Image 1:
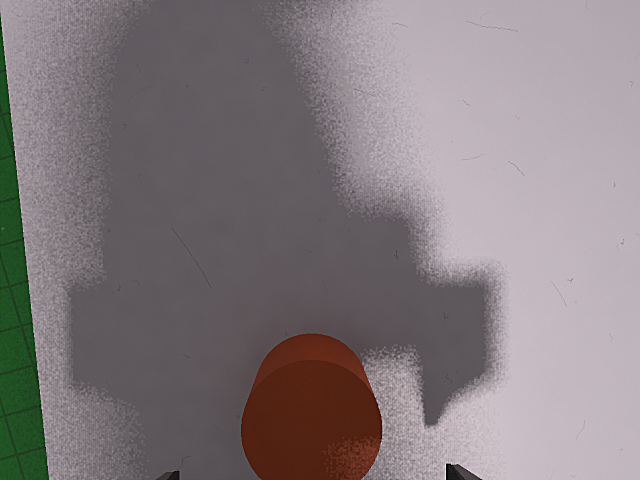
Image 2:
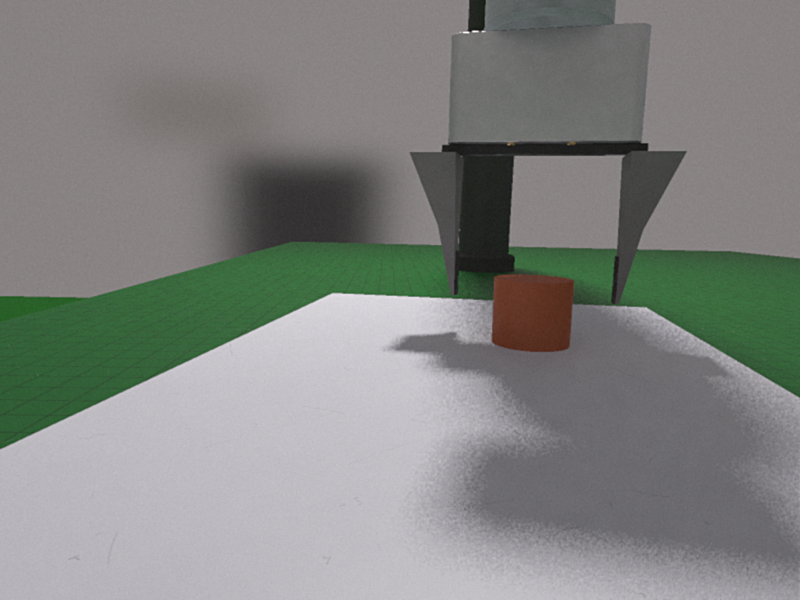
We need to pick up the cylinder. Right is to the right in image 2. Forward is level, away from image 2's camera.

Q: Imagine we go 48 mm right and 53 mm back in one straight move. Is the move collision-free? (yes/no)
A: no
